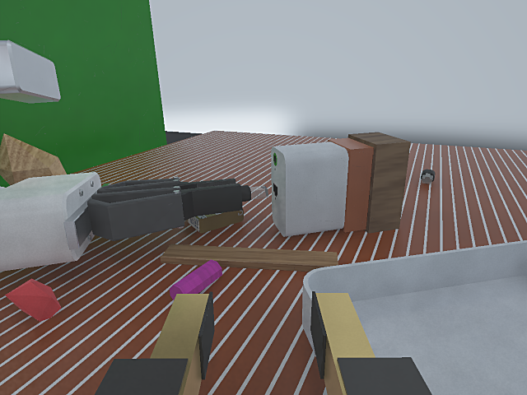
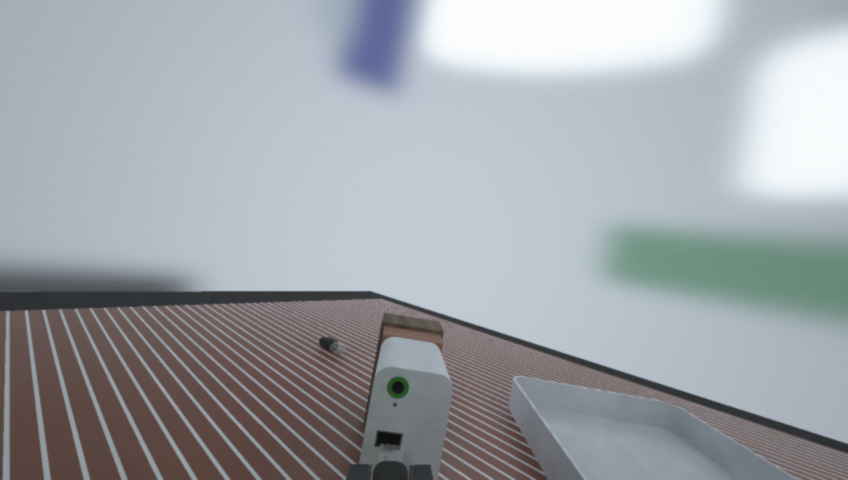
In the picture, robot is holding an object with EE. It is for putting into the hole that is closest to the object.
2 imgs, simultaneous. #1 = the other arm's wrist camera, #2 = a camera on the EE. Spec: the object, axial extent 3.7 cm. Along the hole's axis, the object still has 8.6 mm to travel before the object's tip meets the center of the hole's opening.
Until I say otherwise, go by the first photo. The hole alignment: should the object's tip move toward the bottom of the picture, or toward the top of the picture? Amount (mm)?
up, 0.6 mm

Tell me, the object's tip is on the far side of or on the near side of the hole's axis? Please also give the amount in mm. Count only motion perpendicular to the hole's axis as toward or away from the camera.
near side, 1.8 mm

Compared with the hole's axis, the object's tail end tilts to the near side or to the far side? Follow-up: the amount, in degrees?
0°
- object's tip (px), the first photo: (266, 191)
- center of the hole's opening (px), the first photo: (275, 189)
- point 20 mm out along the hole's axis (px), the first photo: (253, 191)
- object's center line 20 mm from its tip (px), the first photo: (243, 193)
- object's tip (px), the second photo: (391, 451)
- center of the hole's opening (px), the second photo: (388, 440)
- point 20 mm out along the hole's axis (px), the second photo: (386, 467)
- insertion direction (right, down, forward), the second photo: [-0.07, 0.02, 1.00]
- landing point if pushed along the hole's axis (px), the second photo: (392, 440)
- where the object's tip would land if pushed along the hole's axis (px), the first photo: (276, 189)
